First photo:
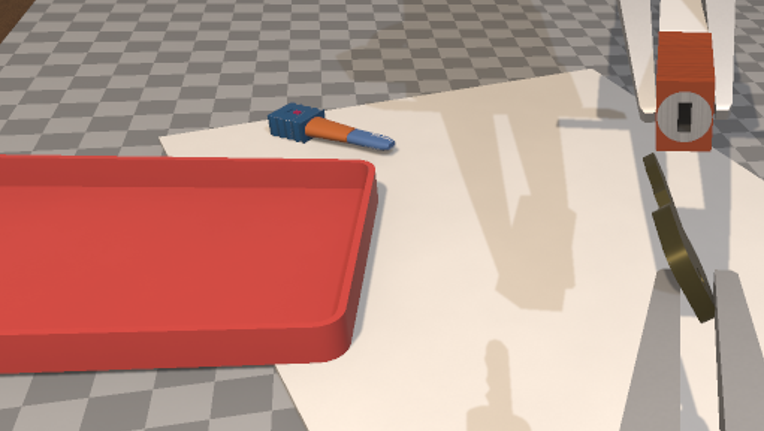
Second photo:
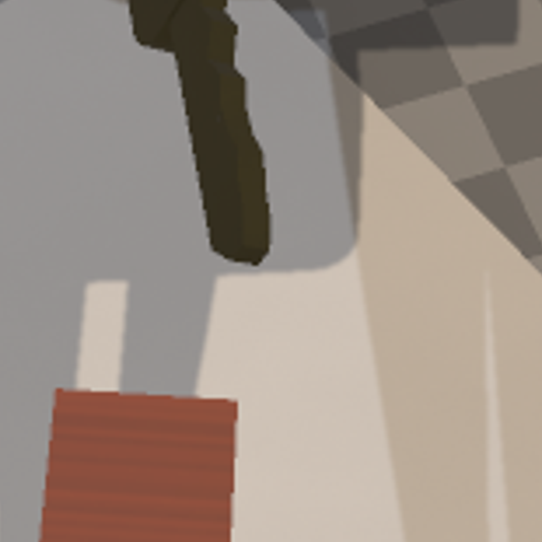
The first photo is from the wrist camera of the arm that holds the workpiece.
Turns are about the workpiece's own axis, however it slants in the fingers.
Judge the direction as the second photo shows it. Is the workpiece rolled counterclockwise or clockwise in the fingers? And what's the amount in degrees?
24 deg clockwise

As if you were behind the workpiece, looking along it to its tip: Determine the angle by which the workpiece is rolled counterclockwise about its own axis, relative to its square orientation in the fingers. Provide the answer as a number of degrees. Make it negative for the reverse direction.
24

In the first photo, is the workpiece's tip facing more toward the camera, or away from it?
away
